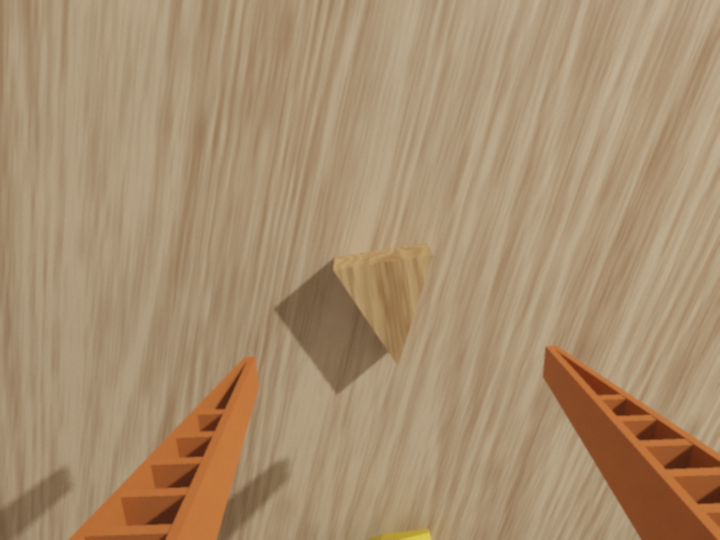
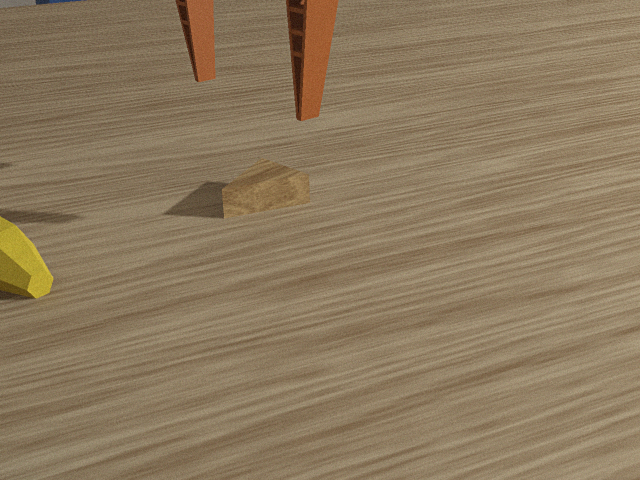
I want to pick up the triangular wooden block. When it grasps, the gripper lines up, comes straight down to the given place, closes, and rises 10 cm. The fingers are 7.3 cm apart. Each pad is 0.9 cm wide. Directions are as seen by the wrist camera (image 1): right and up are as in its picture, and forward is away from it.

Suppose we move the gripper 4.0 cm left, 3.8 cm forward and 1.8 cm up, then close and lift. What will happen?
A finger hits the triangular wooden block on the way in.

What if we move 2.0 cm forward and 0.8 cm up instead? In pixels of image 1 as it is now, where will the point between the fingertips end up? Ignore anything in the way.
(395, 327)

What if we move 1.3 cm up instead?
(400, 314)

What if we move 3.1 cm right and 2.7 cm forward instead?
(495, 350)

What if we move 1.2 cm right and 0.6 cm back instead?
(450, 371)
